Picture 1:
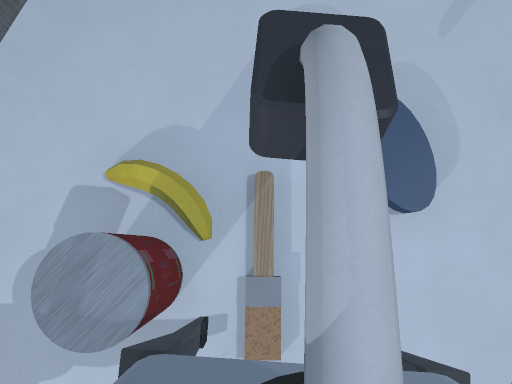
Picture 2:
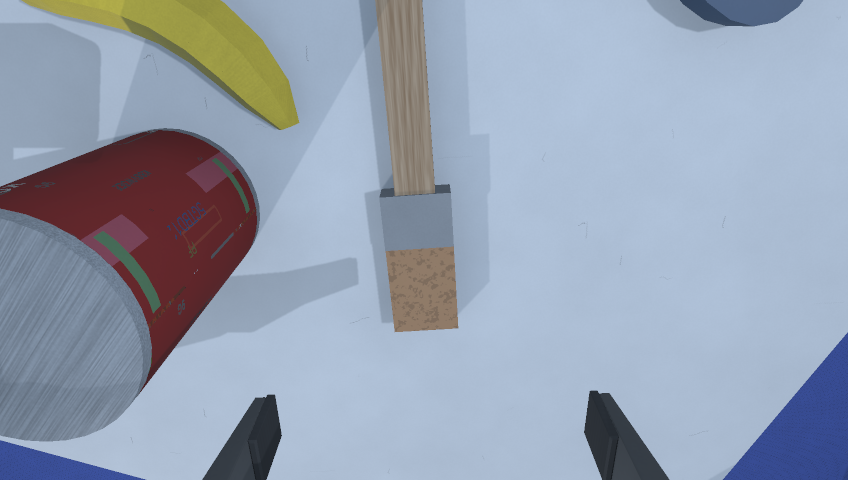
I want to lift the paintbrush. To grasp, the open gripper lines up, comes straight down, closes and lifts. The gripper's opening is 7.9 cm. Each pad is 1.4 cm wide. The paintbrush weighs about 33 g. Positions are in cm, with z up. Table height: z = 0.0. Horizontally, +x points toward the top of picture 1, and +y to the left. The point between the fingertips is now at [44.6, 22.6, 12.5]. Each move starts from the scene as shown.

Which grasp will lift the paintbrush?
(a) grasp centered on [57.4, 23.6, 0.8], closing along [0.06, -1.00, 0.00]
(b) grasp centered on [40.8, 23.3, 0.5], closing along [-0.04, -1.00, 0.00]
(b)

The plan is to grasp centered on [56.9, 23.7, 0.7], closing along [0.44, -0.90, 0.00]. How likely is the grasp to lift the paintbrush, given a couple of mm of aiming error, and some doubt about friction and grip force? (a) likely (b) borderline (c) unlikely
c

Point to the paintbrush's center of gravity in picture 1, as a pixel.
[263, 273]

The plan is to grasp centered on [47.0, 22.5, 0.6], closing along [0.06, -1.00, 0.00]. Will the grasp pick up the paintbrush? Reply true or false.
true

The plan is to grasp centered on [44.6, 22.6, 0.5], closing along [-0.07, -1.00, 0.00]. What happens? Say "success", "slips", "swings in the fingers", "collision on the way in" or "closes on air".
success

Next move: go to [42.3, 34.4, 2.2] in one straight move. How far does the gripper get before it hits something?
About 5.2 cm

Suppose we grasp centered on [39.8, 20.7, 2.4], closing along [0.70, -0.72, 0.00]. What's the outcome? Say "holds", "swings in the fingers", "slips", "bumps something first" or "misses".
misses

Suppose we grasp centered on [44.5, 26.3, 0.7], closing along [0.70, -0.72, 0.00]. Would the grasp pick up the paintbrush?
No.

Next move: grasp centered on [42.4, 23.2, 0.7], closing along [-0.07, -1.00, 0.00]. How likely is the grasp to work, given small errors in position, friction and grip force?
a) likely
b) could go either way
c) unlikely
a
